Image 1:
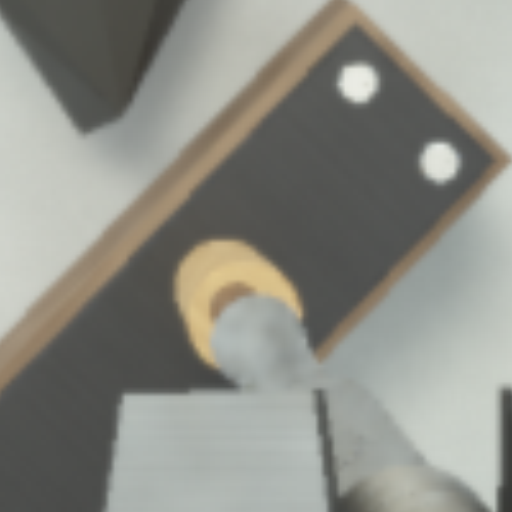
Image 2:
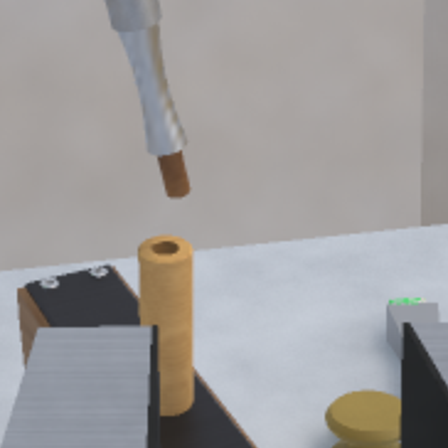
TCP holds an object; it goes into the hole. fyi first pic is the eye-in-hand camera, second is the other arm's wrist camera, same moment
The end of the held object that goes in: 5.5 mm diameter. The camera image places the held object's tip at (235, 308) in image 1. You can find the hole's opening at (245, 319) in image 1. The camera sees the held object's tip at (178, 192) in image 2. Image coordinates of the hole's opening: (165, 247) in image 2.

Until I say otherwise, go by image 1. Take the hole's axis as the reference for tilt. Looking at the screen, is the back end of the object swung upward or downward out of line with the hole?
downward

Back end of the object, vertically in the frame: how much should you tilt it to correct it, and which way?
10°, up

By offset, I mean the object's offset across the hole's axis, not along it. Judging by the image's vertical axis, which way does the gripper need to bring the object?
Down

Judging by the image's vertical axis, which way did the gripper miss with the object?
Up

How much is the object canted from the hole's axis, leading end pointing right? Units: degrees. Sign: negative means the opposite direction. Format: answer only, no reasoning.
-7
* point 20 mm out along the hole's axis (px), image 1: (258, 339)
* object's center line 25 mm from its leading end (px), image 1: (284, 378)
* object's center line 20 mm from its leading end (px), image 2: (159, 113)
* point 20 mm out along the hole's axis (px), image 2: (164, 168)
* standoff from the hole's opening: 13.7 mm
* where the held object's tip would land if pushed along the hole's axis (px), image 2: (179, 245)
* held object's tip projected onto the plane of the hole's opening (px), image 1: (227, 296)

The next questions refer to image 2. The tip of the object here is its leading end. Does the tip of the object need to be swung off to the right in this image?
No.

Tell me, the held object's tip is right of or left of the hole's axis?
right
